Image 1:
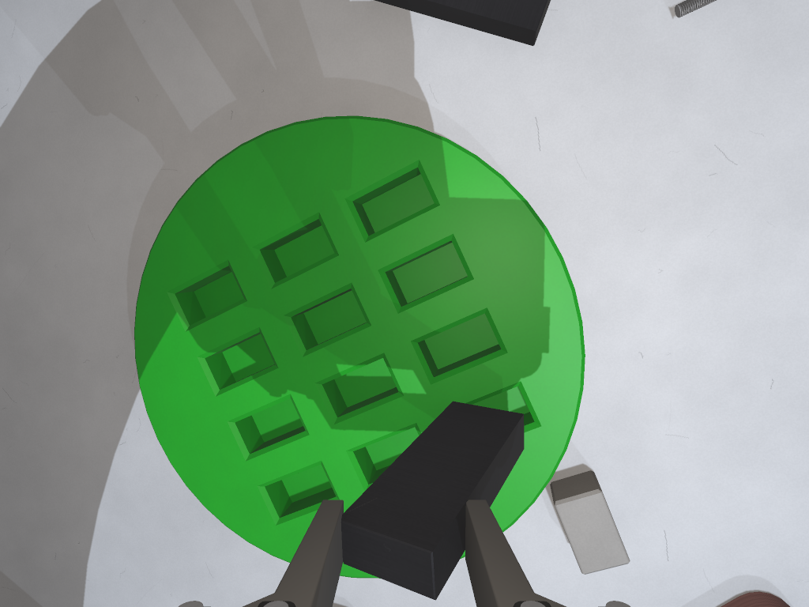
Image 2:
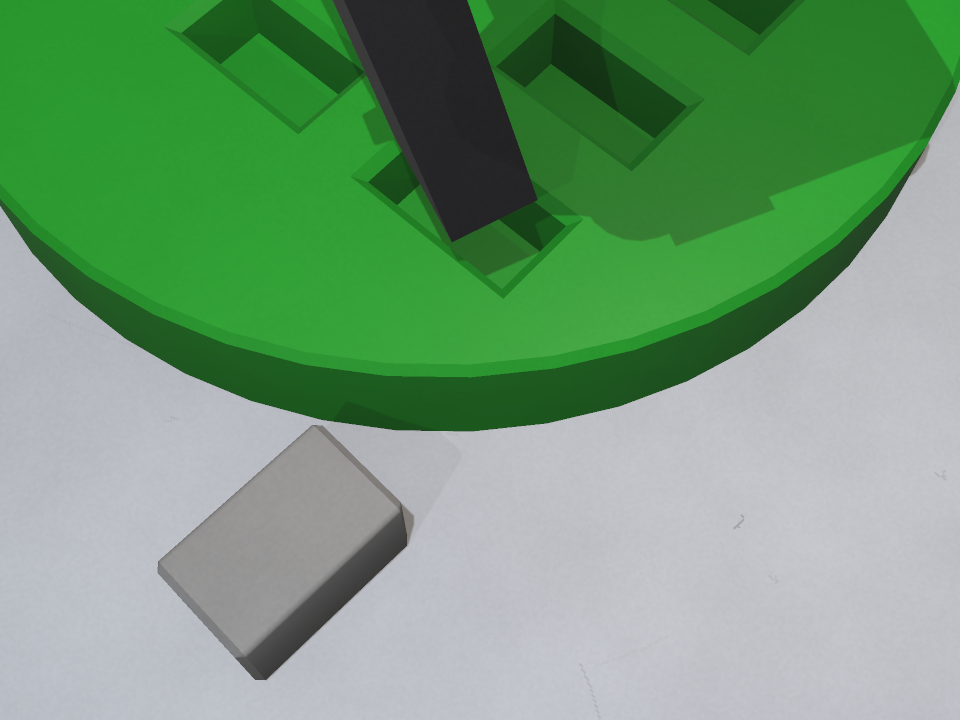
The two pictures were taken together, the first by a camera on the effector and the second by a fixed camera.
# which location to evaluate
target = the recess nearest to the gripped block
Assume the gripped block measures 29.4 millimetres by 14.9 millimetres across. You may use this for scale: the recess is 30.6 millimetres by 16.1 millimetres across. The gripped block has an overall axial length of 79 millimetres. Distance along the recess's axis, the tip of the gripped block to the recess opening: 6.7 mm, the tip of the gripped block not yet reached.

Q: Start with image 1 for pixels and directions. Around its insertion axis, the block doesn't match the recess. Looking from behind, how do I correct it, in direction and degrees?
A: Counter-clockwise by 25°
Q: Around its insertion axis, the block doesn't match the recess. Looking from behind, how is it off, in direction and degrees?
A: Clockwise by 25°
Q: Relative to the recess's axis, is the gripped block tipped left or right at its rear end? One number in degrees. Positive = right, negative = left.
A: -18
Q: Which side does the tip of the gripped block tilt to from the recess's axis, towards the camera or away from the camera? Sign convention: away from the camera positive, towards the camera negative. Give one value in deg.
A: -11
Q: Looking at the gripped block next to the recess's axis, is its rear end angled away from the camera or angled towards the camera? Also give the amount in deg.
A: Away, 11 degrees
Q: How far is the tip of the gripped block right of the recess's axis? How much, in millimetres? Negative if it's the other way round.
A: -1.3
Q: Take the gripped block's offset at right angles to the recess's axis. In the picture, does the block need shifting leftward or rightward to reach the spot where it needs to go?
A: It needs shifting rightward.
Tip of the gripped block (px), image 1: [487, 423]
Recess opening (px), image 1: [491, 419]
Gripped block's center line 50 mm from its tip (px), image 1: [432, 496]
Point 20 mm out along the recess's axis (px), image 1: [490, 436]
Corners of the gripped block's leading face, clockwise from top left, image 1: [453, 400], [524, 413], [524, 448], [454, 433]
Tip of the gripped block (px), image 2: [463, 168]
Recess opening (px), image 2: [466, 197]
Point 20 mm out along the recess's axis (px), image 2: [464, 127]
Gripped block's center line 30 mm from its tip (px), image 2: [403, 22]
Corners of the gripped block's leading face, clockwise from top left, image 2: [395, 138], [473, 100], [538, 201], [452, 244]
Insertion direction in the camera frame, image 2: [0.00, 0.42, 0.91]
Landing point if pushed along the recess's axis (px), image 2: [464, 191]
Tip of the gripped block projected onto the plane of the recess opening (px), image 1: [488, 418]
